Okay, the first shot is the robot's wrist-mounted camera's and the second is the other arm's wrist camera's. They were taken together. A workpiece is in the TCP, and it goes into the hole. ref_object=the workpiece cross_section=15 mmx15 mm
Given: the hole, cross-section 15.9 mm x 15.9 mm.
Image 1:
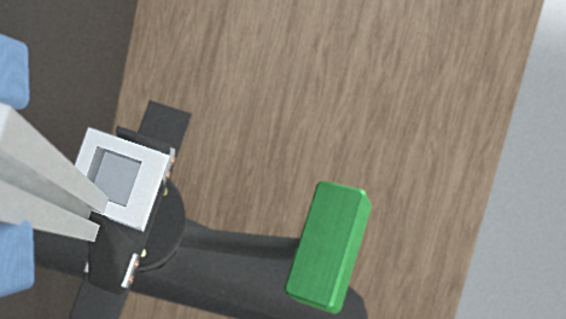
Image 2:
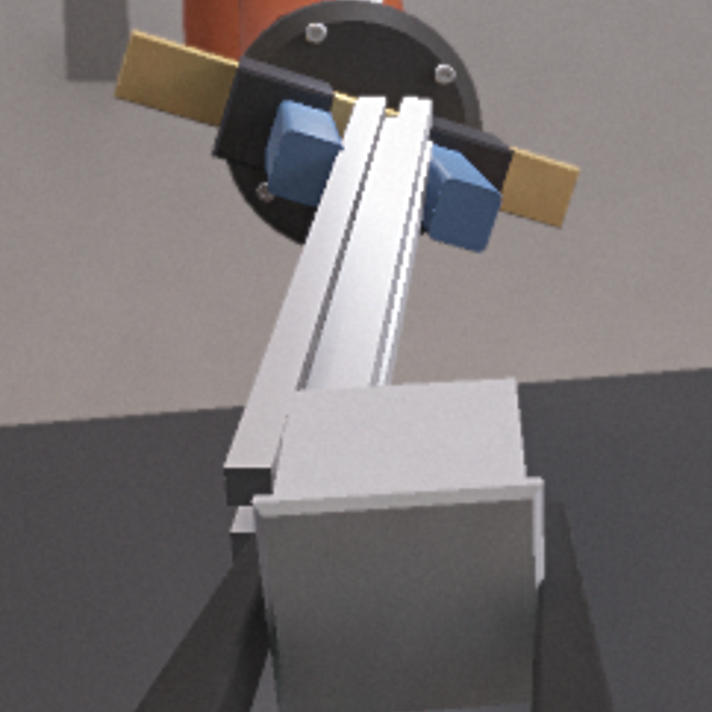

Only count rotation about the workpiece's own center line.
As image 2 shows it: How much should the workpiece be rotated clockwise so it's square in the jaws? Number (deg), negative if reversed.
19.9
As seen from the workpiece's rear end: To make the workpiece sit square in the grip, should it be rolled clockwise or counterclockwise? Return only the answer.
counterclockwise
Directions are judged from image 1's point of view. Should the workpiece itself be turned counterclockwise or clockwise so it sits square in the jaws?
counterclockwise
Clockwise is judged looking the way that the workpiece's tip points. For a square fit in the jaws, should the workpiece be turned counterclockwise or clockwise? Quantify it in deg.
counterclockwise, 19.9°
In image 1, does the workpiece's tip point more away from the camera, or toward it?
away
